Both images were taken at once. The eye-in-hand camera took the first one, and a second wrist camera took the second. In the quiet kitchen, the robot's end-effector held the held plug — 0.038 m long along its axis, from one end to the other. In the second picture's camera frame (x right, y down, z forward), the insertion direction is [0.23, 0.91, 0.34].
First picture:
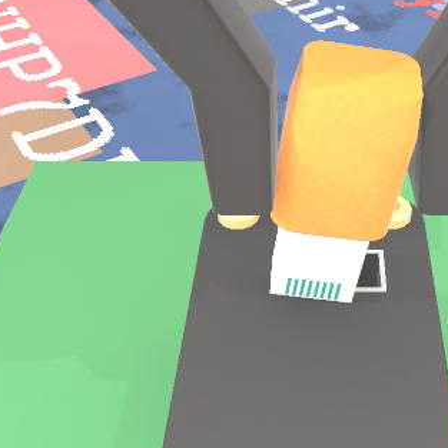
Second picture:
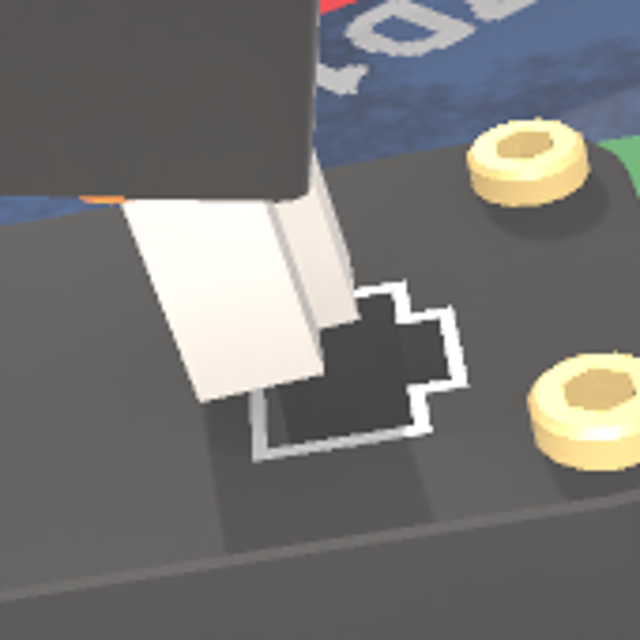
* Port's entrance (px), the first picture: [338, 270]
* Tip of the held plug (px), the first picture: [310, 281]
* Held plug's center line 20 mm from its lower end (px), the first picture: [335, 180]
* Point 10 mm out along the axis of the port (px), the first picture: [339, 218]
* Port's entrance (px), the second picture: [333, 367]
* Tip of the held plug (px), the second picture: [255, 314]
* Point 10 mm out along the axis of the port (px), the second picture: [296, 200]
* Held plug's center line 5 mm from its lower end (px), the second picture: [230, 245]
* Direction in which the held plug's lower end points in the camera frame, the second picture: [0.31, 0.82, 0.48]
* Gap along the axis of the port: 1.3 mm
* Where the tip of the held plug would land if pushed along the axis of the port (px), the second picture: [260, 335]
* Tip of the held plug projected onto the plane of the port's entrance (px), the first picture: [310, 287]
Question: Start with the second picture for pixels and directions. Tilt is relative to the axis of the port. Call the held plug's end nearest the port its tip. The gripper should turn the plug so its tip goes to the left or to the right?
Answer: So the tip goes to the left.
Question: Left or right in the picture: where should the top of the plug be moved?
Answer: Right
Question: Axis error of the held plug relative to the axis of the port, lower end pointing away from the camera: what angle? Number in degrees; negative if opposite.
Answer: 9
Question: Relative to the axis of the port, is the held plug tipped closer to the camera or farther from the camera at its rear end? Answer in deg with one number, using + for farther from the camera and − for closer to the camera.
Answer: -9
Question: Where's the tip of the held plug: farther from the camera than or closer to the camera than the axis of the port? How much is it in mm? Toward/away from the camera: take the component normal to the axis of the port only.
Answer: 4.4 mm farther
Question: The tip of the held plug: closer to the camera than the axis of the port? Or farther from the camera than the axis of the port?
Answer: Farther
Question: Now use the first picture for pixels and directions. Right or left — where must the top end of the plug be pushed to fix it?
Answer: It must be pushed to the left.
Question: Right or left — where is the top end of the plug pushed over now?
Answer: It is pushed over to the right.
